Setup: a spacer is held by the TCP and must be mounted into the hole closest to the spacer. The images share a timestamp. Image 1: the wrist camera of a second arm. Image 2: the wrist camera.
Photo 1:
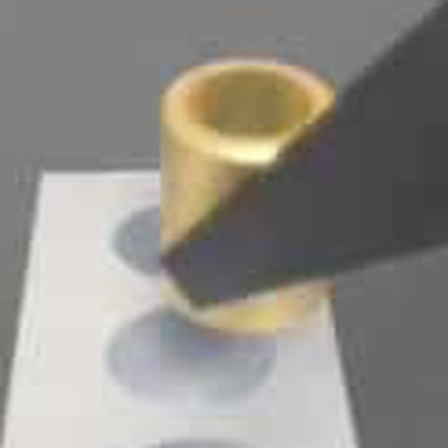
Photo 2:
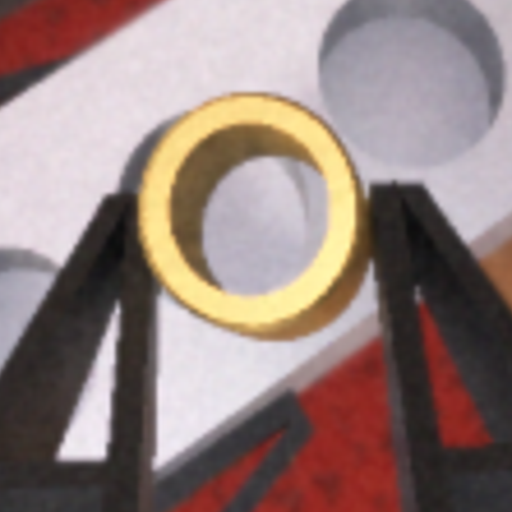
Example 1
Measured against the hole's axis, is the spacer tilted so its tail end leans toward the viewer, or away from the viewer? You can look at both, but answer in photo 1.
Toward
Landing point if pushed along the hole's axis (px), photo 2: (274, 245)
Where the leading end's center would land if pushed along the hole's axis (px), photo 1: (245, 335)
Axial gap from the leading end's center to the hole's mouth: 6.2 mm
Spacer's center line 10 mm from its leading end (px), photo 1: (247, 180)
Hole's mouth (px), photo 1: (190, 353)
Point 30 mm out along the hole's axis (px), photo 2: (196, 123)
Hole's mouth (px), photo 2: (211, 207)
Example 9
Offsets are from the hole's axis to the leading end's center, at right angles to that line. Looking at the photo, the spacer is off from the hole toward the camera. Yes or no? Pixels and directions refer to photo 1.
No
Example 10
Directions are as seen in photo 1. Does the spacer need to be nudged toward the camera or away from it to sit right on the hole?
Toward it
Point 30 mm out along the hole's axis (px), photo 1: (185, 36)
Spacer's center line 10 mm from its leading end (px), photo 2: (260, 219)
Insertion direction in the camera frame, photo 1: [0.02, 0.93, 0.37]
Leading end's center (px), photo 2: (274, 232)
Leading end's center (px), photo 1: (245, 275)
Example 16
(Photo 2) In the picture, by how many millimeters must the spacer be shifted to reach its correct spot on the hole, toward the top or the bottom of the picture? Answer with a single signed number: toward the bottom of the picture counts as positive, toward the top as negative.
-2.8 mm
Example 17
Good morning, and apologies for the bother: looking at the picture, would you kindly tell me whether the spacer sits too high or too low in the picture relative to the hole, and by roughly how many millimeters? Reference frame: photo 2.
Too low, by 2.8 mm
